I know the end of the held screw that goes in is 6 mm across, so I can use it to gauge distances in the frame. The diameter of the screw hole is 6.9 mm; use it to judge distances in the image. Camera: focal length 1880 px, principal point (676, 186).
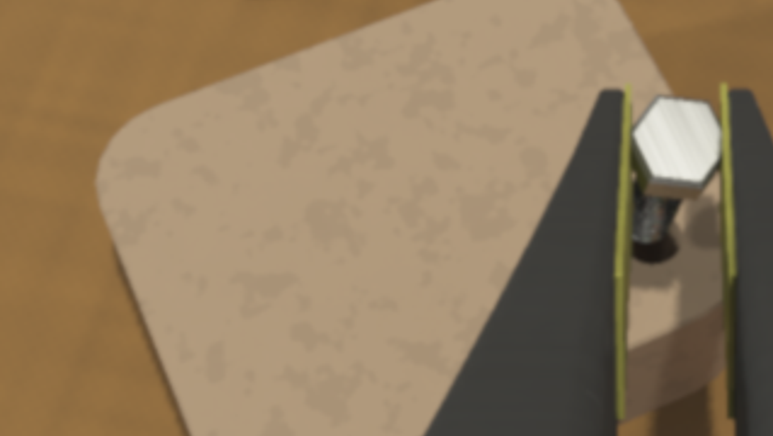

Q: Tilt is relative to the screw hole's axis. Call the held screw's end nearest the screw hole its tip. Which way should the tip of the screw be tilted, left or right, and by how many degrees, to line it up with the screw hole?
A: Right, 6.7 degrees

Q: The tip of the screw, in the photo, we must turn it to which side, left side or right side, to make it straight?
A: right

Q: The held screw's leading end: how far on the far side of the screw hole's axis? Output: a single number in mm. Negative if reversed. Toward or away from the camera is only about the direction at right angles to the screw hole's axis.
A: 0.0

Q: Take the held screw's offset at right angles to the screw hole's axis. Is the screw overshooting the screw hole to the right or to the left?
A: left

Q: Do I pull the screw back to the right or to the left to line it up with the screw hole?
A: right

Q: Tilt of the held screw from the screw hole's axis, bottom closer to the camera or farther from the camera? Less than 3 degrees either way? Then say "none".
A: Farther

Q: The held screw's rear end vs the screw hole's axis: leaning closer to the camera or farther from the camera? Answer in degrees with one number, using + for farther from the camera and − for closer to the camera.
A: -11.7

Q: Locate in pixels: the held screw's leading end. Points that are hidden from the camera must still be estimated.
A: (646, 218)

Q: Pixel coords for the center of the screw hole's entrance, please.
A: (652, 237)

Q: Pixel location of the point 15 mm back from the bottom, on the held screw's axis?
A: (663, 177)

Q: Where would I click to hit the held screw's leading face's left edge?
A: (620, 216)

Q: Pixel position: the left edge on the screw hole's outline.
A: (622, 236)

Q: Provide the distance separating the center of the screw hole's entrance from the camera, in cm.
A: 21.7 cm

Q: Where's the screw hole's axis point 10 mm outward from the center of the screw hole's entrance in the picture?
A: (653, 195)

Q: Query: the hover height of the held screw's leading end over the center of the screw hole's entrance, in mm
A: 4.8

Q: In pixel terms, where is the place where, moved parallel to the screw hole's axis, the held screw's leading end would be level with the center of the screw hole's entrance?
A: (645, 238)
